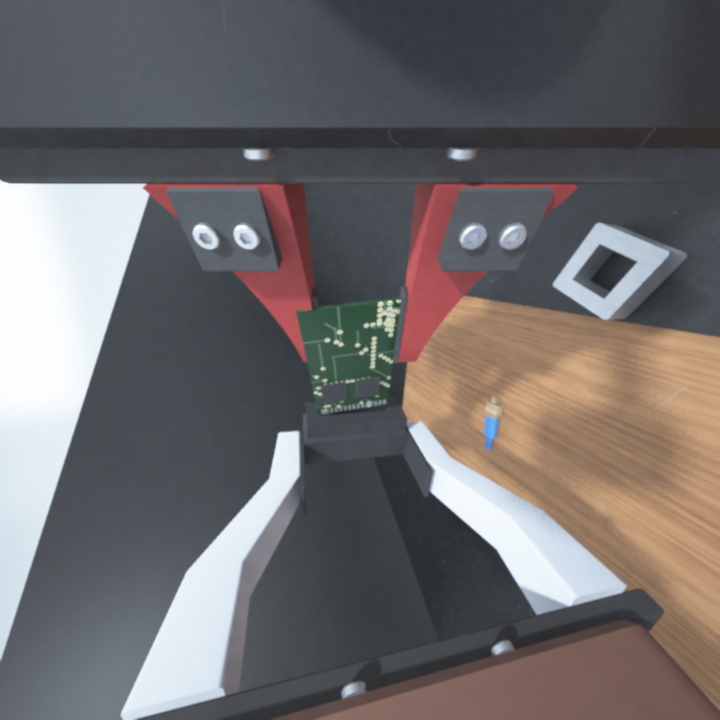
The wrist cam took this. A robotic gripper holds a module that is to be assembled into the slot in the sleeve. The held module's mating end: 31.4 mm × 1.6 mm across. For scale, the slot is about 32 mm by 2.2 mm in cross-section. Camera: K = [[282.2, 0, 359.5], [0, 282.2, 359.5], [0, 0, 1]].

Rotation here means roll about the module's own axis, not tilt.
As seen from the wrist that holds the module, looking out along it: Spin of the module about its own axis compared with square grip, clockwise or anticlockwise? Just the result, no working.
anticlockwise

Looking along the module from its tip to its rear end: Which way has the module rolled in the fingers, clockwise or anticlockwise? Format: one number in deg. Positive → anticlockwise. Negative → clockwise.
-10

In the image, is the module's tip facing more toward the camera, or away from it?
away

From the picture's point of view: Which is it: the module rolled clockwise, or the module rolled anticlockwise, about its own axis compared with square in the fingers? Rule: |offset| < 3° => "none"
anticlockwise

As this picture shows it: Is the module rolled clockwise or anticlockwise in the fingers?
anticlockwise
